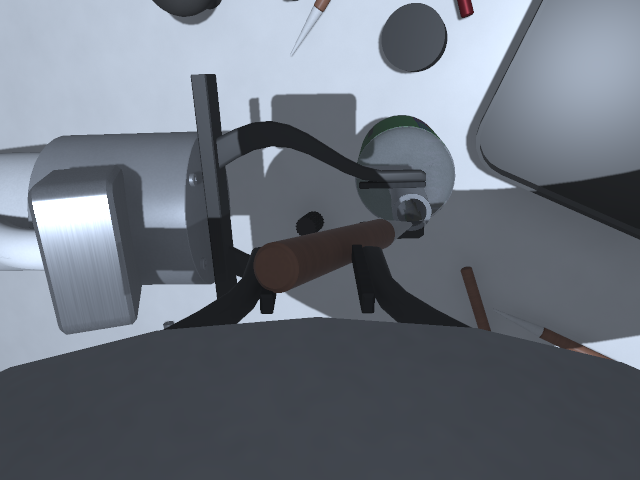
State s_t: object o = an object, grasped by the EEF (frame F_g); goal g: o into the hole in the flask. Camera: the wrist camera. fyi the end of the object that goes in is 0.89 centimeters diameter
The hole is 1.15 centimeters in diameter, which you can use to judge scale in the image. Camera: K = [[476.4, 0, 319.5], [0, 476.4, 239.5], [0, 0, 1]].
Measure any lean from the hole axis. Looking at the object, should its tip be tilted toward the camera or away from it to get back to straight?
toward
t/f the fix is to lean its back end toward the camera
false
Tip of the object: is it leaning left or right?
Right.
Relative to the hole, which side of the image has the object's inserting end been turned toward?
Right
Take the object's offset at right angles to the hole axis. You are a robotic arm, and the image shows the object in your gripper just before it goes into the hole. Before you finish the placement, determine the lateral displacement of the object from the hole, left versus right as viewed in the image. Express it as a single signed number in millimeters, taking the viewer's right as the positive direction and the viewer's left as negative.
-1.5 mm
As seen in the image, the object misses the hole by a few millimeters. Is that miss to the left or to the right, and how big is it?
To the left, 1.5 mm
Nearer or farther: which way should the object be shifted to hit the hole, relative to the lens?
Nearer
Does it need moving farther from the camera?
No.
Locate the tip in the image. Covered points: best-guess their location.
x=410, y=224
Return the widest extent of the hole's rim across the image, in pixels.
30 px
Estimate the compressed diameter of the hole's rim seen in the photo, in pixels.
28 px
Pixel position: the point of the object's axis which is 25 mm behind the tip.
x=393, y=229
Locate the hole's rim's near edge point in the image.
x=409, y=198
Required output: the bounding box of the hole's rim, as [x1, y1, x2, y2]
[397, 198, 426, 226]
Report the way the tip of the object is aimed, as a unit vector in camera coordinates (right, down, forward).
[0.40, -0.10, 0.91]
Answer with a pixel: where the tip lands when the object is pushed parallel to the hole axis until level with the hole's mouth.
x=409, y=223
